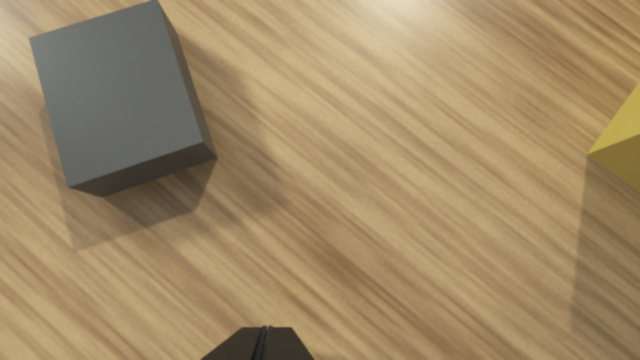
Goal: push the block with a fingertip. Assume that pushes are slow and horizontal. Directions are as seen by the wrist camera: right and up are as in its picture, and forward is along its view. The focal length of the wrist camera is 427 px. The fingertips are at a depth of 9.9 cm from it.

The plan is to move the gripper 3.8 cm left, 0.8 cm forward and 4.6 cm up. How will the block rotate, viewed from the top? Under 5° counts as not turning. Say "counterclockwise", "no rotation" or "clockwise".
clockwise

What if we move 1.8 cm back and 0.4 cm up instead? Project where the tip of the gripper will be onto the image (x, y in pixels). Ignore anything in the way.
(256, 352)
